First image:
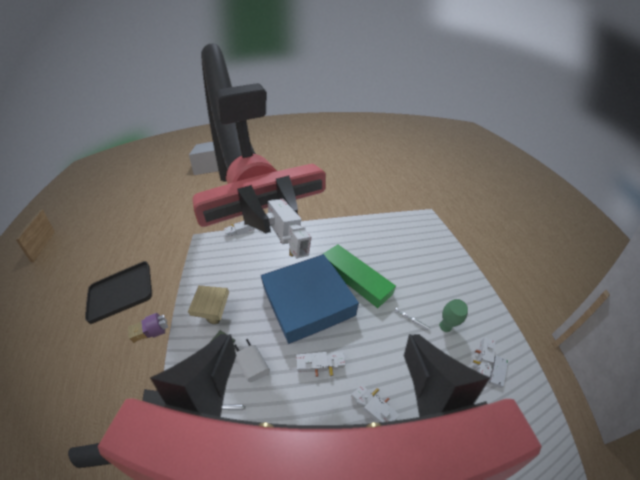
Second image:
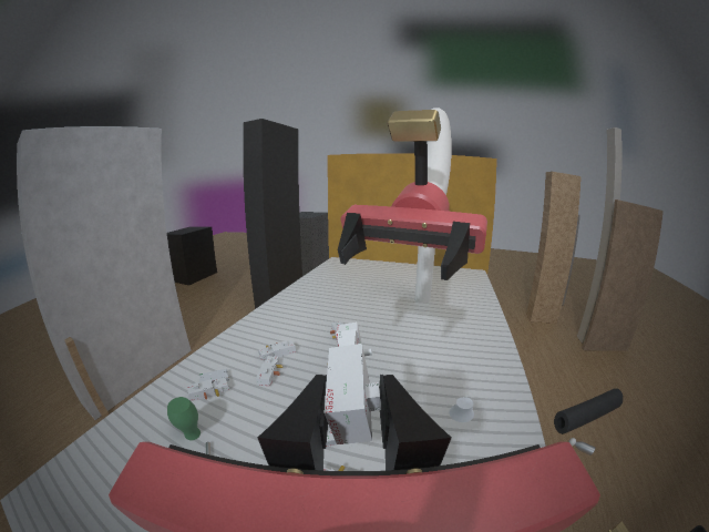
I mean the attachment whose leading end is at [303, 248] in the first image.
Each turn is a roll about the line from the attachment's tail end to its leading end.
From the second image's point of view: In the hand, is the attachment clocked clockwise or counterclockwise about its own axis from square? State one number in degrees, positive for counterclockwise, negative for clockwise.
10

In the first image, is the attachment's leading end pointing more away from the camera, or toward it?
toward
